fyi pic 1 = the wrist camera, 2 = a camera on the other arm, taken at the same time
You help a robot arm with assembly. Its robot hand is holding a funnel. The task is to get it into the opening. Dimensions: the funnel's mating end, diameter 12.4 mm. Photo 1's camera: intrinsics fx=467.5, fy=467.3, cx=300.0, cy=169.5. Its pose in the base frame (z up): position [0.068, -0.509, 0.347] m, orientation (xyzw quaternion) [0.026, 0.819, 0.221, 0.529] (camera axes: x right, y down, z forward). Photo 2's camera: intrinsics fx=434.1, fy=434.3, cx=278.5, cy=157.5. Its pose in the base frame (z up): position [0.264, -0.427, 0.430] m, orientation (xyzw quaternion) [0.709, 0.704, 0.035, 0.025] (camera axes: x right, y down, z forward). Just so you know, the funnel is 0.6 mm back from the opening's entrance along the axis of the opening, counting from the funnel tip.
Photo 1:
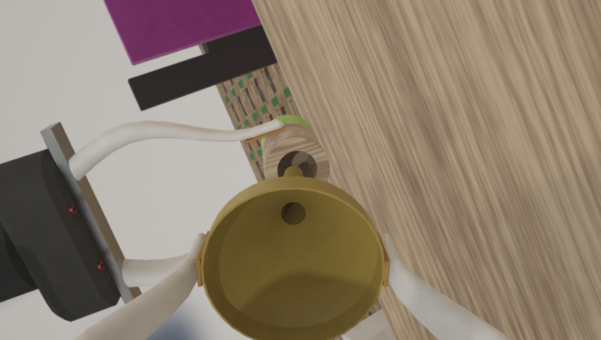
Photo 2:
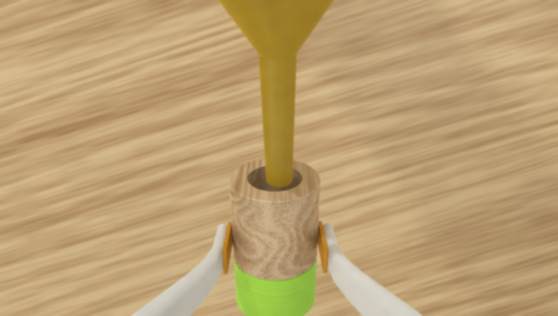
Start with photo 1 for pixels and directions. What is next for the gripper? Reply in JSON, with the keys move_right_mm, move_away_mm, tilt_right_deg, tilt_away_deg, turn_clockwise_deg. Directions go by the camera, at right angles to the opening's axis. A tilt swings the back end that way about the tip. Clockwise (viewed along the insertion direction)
{"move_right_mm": 2.6, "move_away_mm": -1.7, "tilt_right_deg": 5, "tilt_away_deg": 1, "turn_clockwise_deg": 0}
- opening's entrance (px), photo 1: (297, 170)
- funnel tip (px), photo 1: (293, 174)
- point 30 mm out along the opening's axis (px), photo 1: (303, 190)
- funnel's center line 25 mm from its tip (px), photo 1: (293, 192)
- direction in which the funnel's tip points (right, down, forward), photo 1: [-0.01, -0.33, 0.94]
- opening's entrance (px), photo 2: (274, 177)
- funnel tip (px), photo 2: (279, 179)
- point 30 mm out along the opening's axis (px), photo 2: (274, 103)
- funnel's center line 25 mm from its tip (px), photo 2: (278, 120)
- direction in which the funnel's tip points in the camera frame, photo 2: [0.01, 0.86, 0.52]
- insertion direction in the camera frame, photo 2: [0.00, 0.90, 0.44]
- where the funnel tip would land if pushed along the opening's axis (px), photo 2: (279, 181)
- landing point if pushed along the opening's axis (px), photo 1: (293, 174)
